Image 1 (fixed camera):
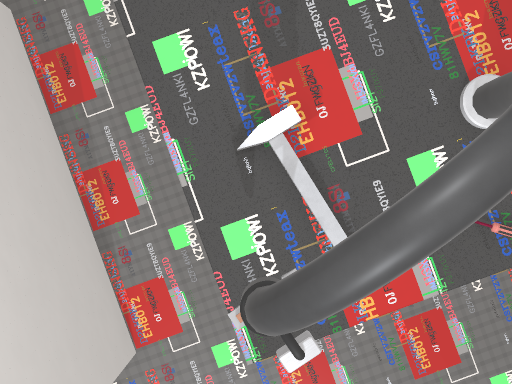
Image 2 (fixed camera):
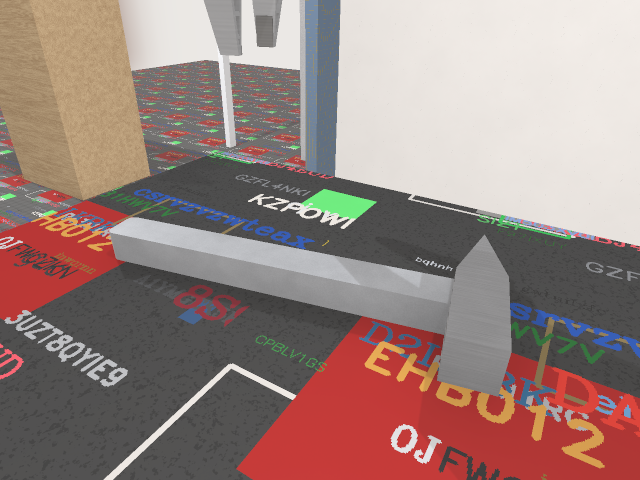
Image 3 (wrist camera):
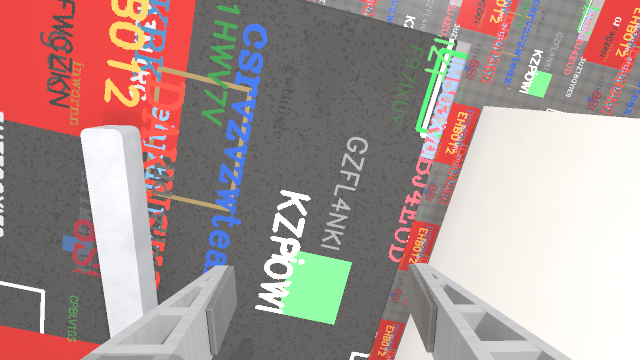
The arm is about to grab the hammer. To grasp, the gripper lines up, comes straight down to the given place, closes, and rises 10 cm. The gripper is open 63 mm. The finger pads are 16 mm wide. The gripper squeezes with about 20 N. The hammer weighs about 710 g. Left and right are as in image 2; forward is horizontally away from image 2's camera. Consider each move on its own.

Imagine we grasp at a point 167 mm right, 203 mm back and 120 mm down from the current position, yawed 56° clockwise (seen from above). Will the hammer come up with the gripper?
No

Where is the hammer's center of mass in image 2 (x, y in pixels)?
(447, 304)

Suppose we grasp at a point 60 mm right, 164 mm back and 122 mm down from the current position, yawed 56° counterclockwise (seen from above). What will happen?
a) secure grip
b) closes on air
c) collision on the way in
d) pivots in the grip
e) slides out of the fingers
c
